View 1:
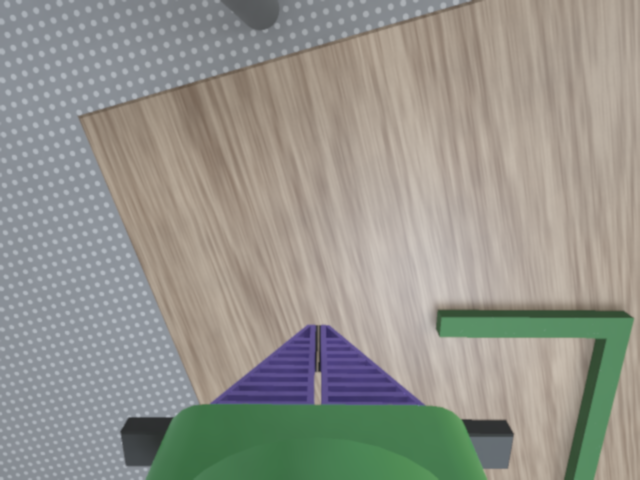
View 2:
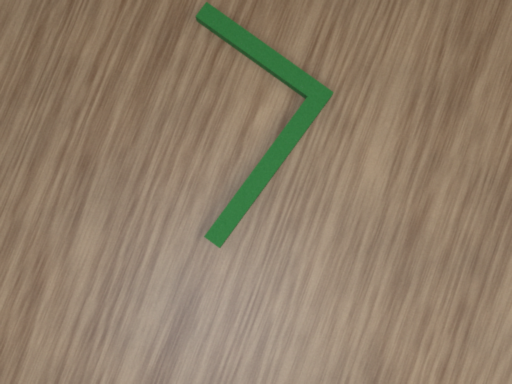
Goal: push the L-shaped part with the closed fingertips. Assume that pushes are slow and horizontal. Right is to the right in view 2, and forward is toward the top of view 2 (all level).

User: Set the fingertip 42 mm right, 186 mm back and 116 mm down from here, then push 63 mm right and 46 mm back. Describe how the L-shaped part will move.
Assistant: It slides, and turns counterclockwise by about 15° (seen from above).
